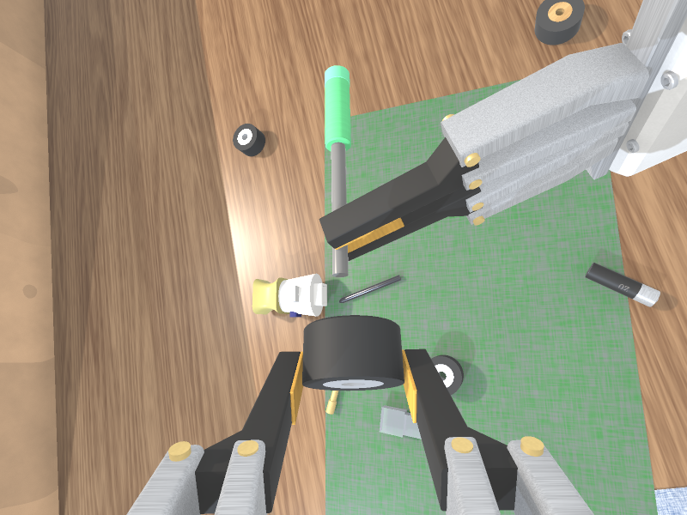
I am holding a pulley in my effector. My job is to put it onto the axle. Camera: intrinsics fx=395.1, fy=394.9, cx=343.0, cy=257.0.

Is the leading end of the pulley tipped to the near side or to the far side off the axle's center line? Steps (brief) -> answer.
If it were straight, the pulley would be seen about 81° from end-on
It's seen about 75° from end-on
Its tail end leans 81 - 75 = 6° to the near side, so its leading end points to the far side
So: far side
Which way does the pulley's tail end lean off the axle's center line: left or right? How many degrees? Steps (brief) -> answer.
Leading end at x=351, y=328
10 mm back along its center line: x=352, y=356
If it were straight, that would be at x=352, y=357
The difference has a component of 0.1 px left
At about 2.85 px/mm, that's 0.1 / 2.85 = 0.0 mm
Its tail end leans asin(0.0 / 10) = 0° that way
So: 0°
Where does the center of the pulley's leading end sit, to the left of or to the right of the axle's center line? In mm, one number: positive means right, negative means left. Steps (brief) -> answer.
Leading end at x=351, y=328, axle at x=340, y=275
Gap along the axis ≈ 20.1 mm
Pushed straight on, it lands at x=350, y=275
Its miss has a component of 10.1 px right
Scale that way ≈ 2.66 px/mm
Offset = 10.1 / 2.66 = 3.8 mm
So: 3.8
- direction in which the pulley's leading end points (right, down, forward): [-0.01, -0.90, 0.43]
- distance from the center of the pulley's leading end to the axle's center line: 3.8 mm
